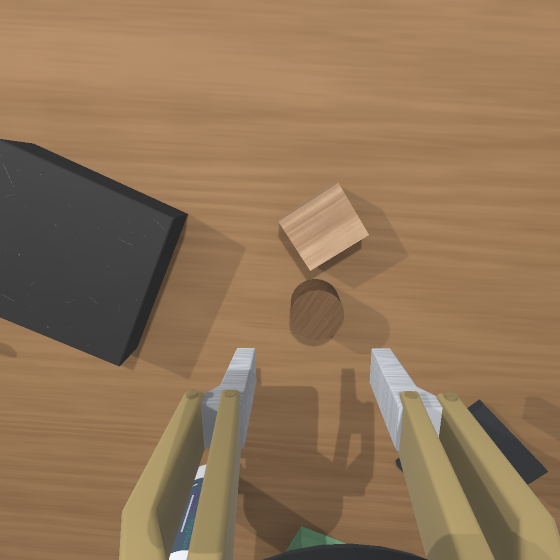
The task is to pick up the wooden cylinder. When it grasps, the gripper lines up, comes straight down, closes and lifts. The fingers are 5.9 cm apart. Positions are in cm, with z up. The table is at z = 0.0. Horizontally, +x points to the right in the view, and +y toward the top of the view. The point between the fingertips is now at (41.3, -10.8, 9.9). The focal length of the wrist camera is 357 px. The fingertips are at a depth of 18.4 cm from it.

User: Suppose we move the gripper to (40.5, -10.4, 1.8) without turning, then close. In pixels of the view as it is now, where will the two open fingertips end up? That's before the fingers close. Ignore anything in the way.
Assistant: (255, 306) and (336, 306)

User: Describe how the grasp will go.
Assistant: A finger hits the wooden cylinder on the way in.
